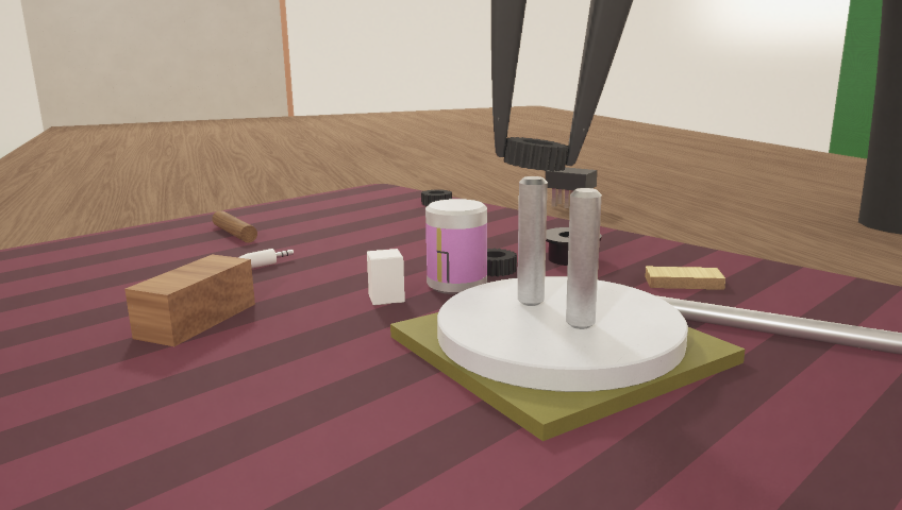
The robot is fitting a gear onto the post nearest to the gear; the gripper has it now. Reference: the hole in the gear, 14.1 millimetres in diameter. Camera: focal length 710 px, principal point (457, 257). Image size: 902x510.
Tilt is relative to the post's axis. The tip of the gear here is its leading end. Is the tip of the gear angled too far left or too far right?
Too far left
